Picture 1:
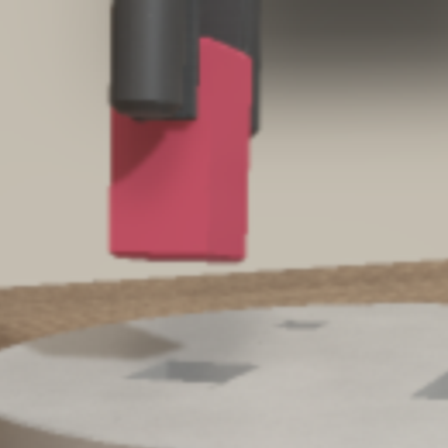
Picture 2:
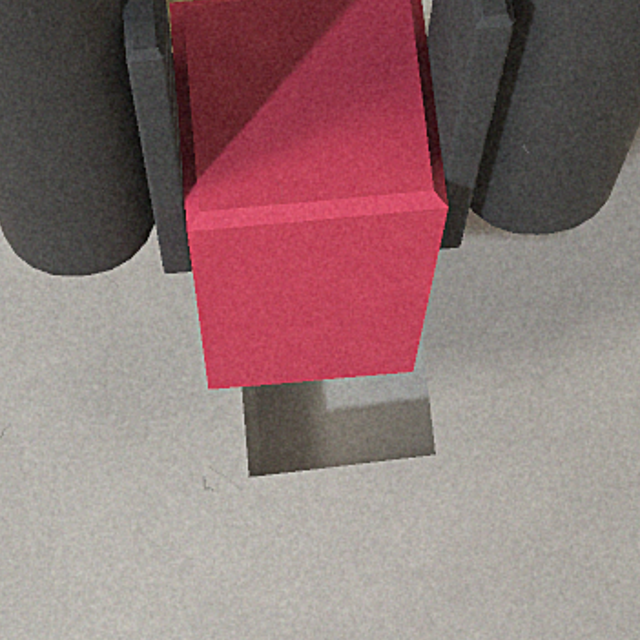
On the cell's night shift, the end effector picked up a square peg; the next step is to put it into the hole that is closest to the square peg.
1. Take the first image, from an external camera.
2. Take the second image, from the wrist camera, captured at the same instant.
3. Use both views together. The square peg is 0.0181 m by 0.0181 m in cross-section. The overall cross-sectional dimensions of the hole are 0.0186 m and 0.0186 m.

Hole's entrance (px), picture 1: [193, 371]
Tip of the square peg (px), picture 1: [178, 260]
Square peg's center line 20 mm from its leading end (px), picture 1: [181, 143]
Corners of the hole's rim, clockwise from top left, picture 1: [122, 378], [166, 360], [262, 364], [223, 383]
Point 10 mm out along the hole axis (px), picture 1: [192, 314]
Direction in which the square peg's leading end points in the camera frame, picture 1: [-0.03, 1.00, 0.06]
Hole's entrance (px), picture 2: [332, 377]
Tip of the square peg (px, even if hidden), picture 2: [301, 289]
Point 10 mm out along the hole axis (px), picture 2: [319, 345]
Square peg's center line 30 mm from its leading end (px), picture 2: [304, 137]
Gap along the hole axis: 1.93 cm
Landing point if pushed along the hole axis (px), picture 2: [328, 357]
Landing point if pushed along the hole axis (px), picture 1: [181, 371]
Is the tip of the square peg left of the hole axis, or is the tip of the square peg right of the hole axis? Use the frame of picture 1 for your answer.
Left
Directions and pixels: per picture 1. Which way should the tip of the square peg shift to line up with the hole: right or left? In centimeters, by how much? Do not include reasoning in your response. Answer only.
Right, 0.21 cm
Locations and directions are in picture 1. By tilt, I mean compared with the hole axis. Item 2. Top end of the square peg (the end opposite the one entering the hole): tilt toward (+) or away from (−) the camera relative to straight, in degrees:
-8.2°
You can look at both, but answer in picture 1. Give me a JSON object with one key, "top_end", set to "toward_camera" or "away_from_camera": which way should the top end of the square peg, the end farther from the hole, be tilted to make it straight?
{"top_end": "toward_camera"}
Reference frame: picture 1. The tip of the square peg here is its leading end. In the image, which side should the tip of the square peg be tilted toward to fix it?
Right
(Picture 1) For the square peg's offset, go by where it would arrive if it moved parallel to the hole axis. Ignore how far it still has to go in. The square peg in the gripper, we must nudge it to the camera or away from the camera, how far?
To the camera, 0.7 mm.
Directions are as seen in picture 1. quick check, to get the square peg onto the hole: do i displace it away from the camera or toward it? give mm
toward the camera, 0.7 mm
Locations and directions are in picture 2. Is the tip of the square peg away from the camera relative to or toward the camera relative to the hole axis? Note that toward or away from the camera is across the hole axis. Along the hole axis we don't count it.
Away
